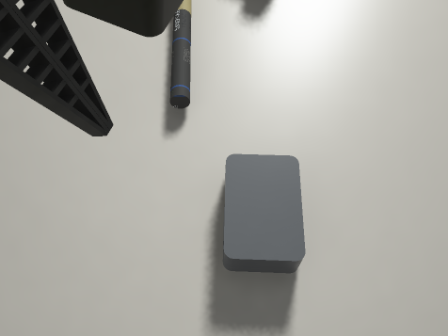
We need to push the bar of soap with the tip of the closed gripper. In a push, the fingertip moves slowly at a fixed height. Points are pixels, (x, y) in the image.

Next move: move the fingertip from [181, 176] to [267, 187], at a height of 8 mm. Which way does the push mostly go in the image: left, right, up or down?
right

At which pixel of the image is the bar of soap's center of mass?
[261, 211]

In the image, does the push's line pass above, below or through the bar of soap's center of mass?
Above it

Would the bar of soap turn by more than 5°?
Yes.
